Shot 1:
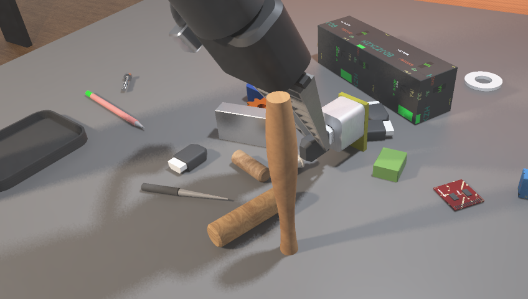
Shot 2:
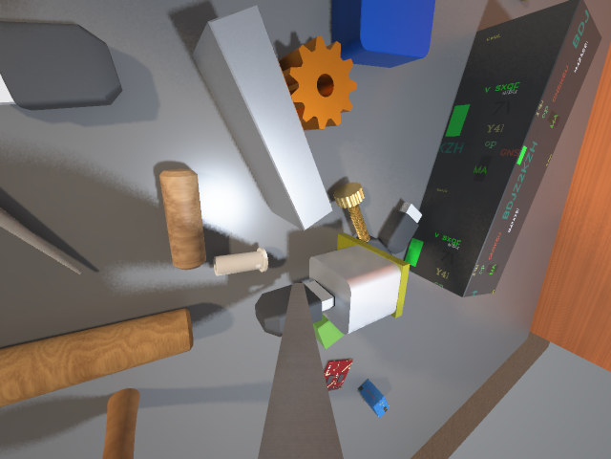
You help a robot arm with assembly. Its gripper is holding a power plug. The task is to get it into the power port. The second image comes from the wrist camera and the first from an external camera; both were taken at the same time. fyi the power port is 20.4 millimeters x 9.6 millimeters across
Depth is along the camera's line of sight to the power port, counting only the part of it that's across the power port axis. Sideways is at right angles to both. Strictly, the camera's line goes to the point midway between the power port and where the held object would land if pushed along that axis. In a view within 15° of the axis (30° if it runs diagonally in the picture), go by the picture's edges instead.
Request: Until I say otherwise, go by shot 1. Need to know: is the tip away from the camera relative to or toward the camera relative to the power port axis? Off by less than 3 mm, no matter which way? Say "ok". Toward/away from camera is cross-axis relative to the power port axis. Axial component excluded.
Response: ok
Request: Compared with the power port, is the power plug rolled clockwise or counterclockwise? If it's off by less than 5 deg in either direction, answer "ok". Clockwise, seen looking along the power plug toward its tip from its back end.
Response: ok
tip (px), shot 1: [330, 134]
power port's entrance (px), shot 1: [330, 134]
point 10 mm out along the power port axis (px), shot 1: [323, 138]
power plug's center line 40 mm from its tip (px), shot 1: [302, 153]
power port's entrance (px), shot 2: [324, 294]
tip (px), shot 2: [324, 295]
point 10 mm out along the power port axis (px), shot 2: [309, 300]
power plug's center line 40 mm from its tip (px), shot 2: [260, 318]
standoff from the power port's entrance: 0.2 mm
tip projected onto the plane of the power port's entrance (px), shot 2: [324, 294]
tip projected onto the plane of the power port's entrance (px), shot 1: [330, 134]
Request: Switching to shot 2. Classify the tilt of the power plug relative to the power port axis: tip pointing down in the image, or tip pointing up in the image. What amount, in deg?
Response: 0 deg
